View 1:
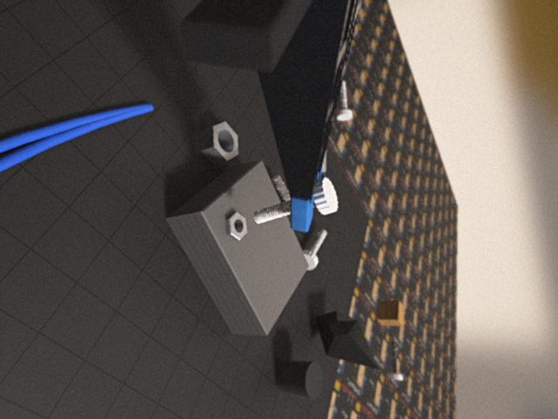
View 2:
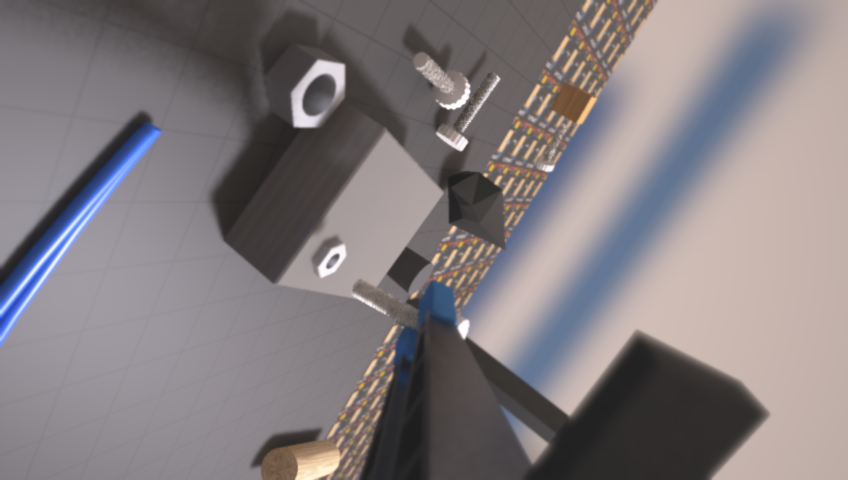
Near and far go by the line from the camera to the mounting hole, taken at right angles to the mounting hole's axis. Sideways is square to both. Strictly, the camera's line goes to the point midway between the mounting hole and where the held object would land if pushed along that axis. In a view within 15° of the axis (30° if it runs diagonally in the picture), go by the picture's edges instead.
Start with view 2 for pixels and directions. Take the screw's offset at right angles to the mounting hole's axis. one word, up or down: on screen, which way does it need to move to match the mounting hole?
up
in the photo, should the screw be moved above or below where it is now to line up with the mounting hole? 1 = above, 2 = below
1
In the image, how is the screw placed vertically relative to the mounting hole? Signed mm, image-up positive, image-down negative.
-1.6 mm
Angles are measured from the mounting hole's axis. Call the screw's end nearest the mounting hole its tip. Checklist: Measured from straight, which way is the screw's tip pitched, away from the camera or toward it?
The tip is pitched 4.8° away from the camera.
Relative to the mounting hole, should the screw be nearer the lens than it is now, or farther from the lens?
Farther
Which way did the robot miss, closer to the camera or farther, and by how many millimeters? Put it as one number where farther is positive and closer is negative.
-3.0 mm
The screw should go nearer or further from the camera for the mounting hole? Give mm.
Further, 3.0 mm.
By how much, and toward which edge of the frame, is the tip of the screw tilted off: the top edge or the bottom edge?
8.7° toward the bottom edge
